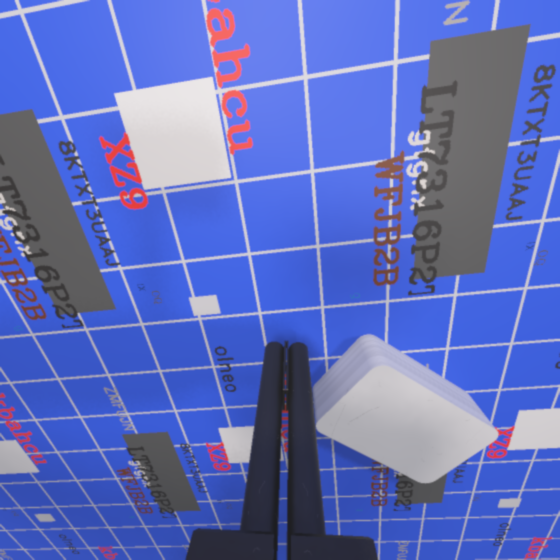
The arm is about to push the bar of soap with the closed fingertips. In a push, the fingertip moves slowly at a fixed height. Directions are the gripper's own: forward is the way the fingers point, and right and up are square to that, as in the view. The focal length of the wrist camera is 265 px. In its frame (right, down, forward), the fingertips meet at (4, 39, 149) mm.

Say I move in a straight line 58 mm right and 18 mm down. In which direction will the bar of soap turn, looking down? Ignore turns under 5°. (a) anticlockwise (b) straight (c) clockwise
c

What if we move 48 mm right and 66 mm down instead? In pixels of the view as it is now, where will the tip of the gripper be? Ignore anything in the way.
(357, 434)
